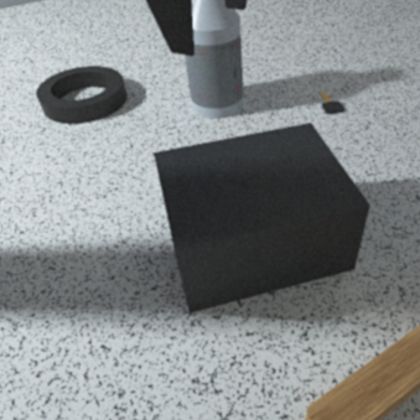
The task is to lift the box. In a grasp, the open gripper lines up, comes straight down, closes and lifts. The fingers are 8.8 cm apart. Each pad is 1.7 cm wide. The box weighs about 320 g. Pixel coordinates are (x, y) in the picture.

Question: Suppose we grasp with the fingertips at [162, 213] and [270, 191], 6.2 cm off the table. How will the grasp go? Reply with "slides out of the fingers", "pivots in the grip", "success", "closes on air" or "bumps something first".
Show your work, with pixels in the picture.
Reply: Way in: a finger hits the box at [273, 182].
Answer: bumps something first
